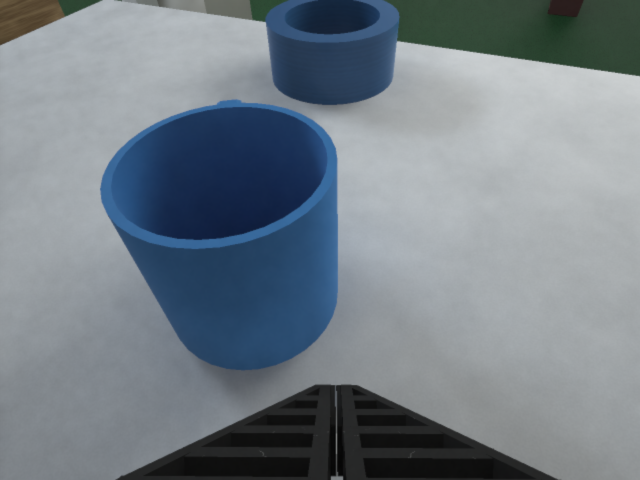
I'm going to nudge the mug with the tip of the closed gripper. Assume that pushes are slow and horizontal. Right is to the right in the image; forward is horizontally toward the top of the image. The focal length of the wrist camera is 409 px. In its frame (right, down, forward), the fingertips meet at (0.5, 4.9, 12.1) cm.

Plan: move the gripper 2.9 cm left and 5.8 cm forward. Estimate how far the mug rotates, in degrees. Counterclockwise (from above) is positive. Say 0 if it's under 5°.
0

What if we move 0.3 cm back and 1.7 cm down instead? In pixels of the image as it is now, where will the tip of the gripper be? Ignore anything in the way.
(336, 435)

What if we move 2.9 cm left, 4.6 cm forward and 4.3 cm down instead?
(270, 339)
